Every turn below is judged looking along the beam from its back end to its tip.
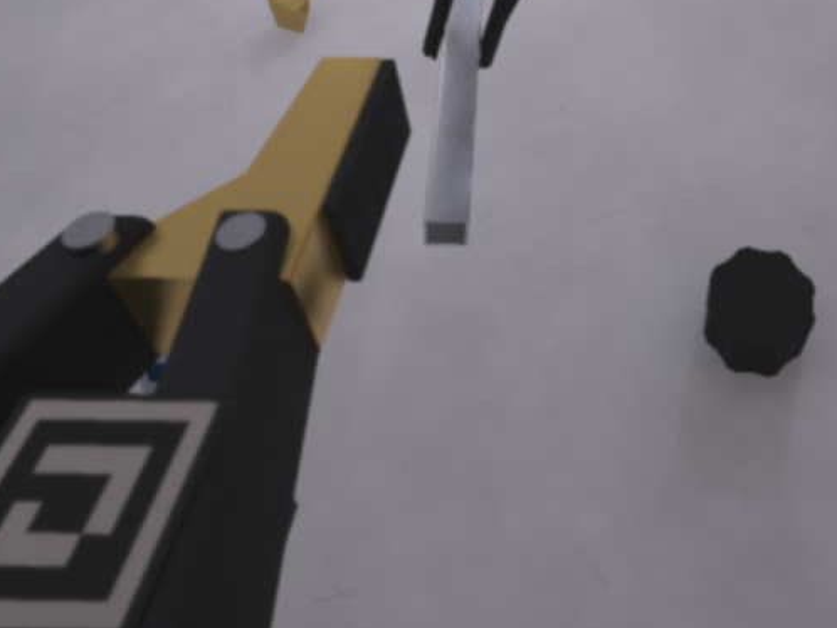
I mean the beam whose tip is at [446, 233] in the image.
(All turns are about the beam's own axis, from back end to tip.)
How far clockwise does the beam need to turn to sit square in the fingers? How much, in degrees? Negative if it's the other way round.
-11
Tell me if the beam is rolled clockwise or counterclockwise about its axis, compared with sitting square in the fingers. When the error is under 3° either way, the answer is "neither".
clockwise
